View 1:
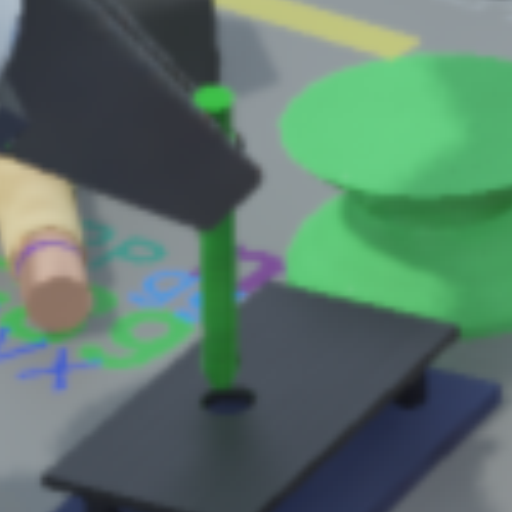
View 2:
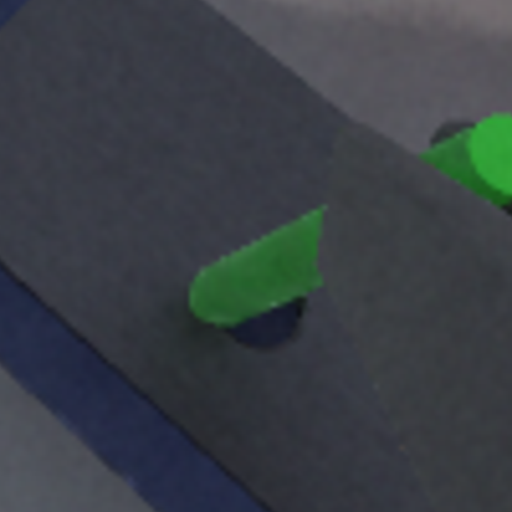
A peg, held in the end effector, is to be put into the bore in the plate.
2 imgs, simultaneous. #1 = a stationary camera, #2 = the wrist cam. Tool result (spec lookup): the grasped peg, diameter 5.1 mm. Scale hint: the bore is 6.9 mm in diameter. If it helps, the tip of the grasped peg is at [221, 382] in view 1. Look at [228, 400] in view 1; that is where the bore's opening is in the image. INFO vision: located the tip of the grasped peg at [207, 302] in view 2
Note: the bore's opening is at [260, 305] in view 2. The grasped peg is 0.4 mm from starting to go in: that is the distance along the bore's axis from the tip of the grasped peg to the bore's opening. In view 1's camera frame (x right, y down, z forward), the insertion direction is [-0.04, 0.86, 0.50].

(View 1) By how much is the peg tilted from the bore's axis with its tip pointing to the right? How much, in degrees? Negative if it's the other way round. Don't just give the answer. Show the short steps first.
Tip at [221, 382]
30 mm back along its center line: [216, 212]
If it were straight, that would be at [206, 193]
The difference has a component of 8.7 px to the right
At about 7.51 px/mm, that's 8.7 / 7.51 = 1.2 mm
Its tail end leans asin(1.2 / 30) = 2° that way, so its tip points to the left
Final answer: -2
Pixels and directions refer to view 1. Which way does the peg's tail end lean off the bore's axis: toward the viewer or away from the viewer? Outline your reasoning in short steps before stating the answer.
Tip at [221, 382]
30 mm back along its center line: [216, 212]
If it were straight, that would be at [206, 193]
The difference has a component of 16.9 px toward the viewer
At about 3.48 px/mm, that's 16.9 / 3.48 = 4.9 mm
Its tail end leans asin(4.9 / 30) = 9° that way, so its tip points away from the viewer
Final answer: toward
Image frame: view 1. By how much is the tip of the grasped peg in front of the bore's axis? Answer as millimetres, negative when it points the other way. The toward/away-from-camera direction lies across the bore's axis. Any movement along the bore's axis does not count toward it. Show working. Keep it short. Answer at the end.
View 1: tip at [221, 382], bore at [228, 400]
View 2: tip at [207, 302], bore at [260, 305]
Let g be the gap along the axis, d the offset away from view 1's camera, and s the offset to the right in view 1
s ≈ -0.8 mm
In view 1 it looks 2.6 mm out along the axis: 0.86 g + 0.51 d = 2.6
In view 2 it looks -3.2 mm out along the axis: 0.3 g - 0.63 d + 0.72 s = -3.2
Solving: g = 0.4 mm, d = 4.4 mm
Final answer: -4.4
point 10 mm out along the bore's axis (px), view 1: [223, 338]
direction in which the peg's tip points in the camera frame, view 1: [-0.11, 0.77, 0.63]
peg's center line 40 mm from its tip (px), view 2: [437, 190]
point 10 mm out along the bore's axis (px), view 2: [289, 282]
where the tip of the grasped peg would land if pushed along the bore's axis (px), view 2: [206, 303]
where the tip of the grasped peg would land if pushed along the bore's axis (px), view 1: [221, 385]
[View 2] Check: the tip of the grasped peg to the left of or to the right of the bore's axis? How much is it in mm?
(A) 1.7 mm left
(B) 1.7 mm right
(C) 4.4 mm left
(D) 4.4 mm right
C
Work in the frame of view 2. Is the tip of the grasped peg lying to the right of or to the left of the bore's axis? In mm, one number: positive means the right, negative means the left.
-4.4
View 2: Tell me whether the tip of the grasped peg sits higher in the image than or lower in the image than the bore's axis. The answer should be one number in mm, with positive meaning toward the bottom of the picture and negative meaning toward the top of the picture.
-0.3
